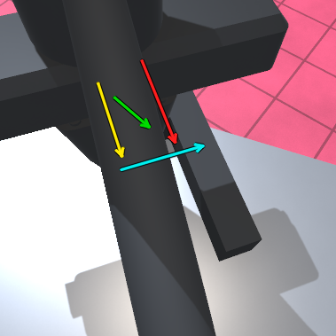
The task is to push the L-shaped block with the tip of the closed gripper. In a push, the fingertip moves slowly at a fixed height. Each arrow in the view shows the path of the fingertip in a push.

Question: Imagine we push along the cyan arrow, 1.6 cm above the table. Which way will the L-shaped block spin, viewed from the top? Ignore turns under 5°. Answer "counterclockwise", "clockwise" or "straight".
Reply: straight

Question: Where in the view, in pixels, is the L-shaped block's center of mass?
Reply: (182, 155)

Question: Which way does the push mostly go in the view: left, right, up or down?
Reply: right
